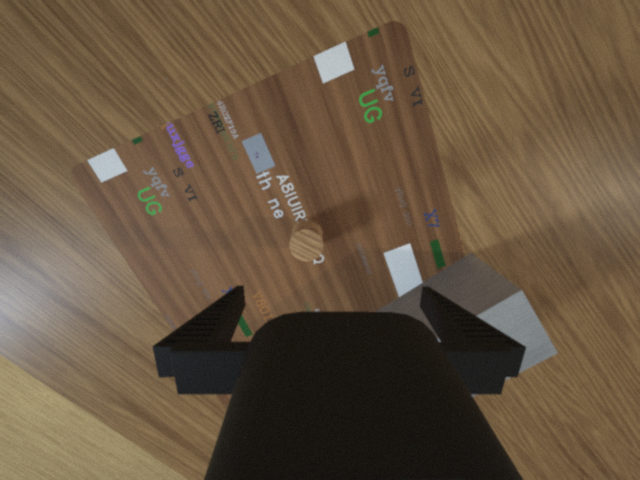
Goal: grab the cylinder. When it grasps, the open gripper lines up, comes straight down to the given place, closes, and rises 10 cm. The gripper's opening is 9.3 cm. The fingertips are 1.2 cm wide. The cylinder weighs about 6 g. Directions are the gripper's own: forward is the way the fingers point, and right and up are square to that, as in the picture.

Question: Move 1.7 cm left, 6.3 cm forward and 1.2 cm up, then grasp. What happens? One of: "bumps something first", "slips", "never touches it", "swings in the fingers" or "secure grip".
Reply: secure grip
